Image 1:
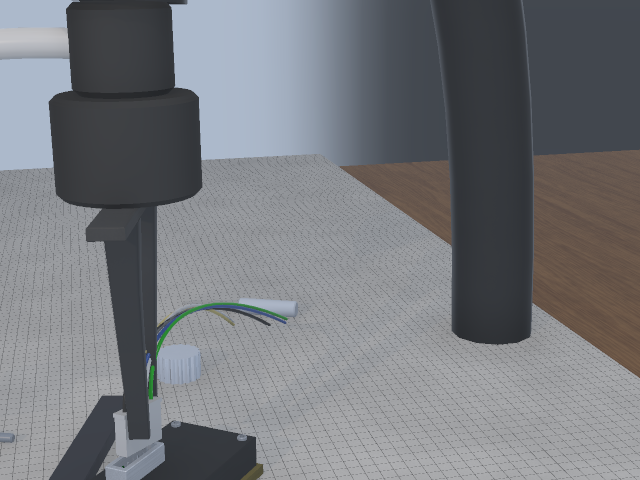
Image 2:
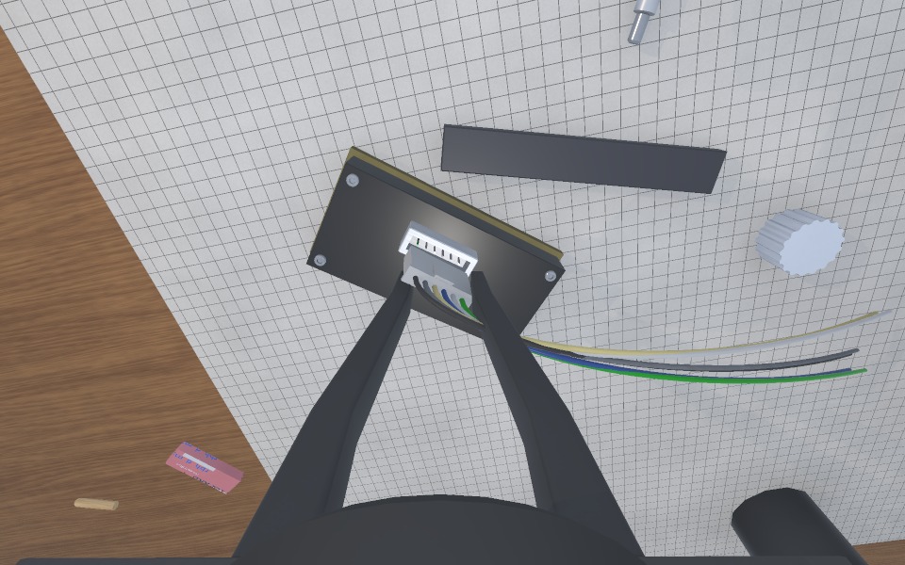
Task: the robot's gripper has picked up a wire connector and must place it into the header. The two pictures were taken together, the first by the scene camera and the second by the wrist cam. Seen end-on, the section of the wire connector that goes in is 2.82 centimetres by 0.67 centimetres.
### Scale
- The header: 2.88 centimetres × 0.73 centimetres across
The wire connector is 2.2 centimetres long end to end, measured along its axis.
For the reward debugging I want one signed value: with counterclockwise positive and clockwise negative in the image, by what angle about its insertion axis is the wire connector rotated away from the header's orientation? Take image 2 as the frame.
-3.4°
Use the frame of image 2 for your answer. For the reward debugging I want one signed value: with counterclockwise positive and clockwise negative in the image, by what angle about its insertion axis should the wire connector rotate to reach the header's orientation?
3.4°
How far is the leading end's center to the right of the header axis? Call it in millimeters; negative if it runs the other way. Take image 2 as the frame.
-1.1
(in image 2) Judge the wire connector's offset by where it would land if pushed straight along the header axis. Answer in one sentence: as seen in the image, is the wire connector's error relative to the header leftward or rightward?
Its error is leftward.
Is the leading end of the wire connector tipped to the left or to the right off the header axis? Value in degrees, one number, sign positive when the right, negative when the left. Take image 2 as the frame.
-4.3
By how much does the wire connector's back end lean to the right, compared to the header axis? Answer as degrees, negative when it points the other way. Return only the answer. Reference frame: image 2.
4.3
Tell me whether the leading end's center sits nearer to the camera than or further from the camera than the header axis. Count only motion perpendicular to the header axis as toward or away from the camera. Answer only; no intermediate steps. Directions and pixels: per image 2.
Further
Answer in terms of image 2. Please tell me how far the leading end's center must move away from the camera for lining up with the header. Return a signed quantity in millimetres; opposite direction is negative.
-2.7
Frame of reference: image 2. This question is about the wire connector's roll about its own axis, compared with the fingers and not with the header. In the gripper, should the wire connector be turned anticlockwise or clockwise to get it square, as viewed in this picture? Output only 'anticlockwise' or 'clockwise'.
anticlockwise
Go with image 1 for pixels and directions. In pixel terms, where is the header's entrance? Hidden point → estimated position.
(135, 454)
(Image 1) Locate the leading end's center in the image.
(139, 447)
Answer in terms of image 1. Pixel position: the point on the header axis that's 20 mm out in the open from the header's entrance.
(133, 418)
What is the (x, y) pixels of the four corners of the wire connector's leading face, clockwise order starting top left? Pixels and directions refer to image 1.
(116, 455), (151, 436), (162, 438), (127, 458)
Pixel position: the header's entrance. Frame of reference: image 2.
(438, 255)
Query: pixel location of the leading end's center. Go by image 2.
(435, 265)
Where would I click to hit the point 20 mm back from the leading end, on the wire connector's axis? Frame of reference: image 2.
(438, 286)
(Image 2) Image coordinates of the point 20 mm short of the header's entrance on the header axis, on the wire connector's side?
(438, 275)
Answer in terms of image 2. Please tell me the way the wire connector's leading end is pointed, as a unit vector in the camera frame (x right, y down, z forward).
[-0.08, -0.45, 0.89]
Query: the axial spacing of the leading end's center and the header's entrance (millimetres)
4.5 mm
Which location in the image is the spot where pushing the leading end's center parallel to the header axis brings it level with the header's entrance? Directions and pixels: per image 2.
(436, 261)
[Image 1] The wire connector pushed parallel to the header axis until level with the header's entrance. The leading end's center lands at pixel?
(140, 455)
